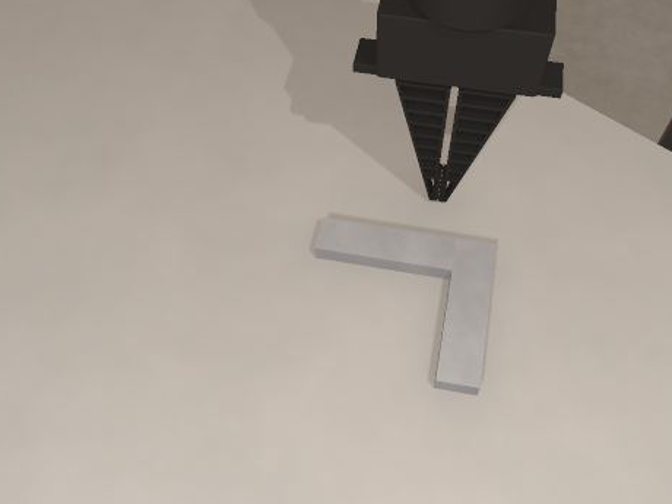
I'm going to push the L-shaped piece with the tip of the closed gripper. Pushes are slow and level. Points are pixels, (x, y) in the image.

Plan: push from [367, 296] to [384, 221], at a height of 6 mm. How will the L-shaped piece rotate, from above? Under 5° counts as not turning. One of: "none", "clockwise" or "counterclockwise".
clockwise
